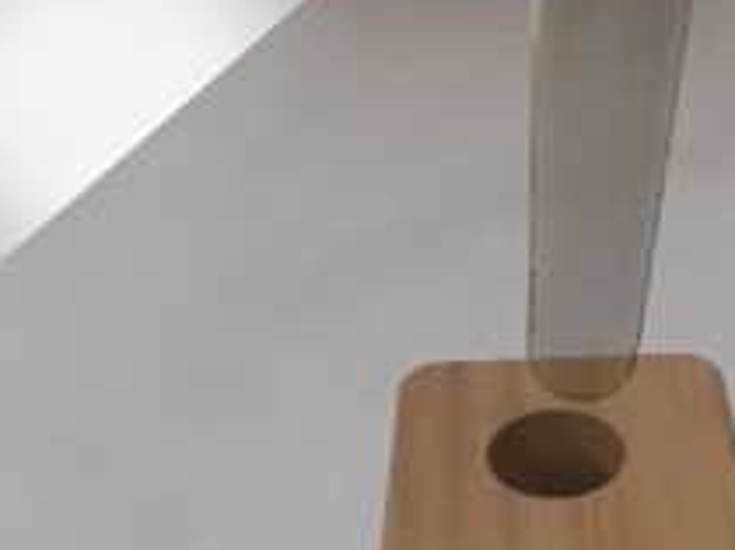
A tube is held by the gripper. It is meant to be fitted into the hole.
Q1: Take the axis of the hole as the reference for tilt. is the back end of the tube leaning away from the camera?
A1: no

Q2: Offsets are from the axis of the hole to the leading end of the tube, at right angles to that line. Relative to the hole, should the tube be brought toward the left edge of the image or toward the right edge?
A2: It should be brought toward the left edge.

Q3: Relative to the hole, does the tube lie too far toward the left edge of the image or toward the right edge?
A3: It lies too far toward the right edge.

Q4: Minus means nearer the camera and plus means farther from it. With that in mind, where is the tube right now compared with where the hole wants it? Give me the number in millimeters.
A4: +2.9 mm

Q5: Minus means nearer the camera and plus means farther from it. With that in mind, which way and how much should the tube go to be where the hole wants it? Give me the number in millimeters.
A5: -2.9 mm

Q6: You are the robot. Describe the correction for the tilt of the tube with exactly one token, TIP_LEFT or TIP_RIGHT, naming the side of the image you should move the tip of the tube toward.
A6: TIP_RIGHT
